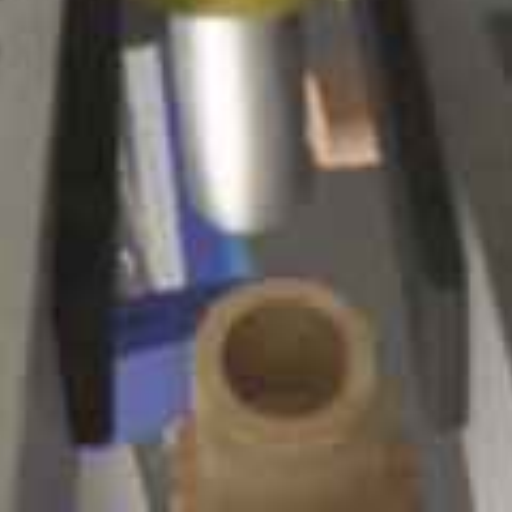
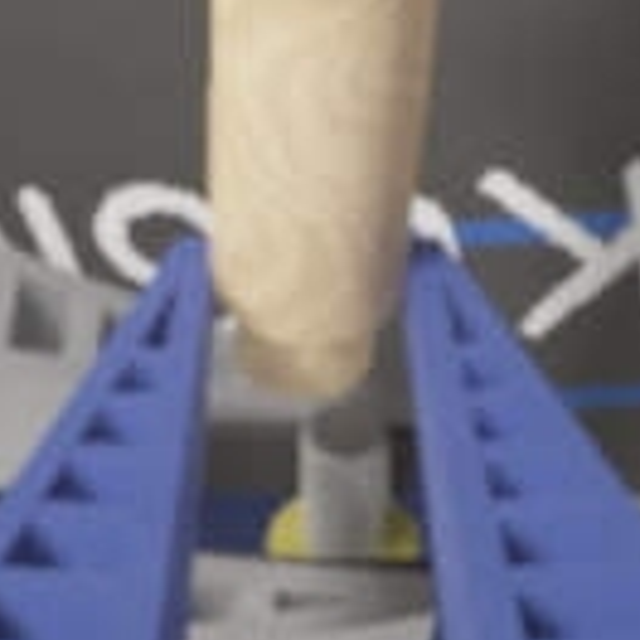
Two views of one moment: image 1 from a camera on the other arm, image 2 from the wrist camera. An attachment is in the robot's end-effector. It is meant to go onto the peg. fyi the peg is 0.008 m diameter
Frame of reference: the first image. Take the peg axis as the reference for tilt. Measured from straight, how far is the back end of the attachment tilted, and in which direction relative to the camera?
3.1°, away from the camera
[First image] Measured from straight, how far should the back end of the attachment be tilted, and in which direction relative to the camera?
3.1°, toward the camera
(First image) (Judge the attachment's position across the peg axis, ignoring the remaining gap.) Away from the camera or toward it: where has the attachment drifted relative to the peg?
Toward it
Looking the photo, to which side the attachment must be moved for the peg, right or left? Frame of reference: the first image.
Left
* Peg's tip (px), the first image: [250, 189]
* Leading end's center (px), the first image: [285, 357]
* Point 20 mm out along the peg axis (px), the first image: [268, 421]
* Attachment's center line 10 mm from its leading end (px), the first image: [293, 463]
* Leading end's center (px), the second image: [303, 351]
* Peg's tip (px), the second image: [345, 430]
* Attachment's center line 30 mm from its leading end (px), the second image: [319, 92]
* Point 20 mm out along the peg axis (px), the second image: [346, 284]
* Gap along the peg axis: 10 mm
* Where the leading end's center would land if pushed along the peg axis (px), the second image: [304, 420]
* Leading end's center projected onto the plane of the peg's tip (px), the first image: [276, 235]
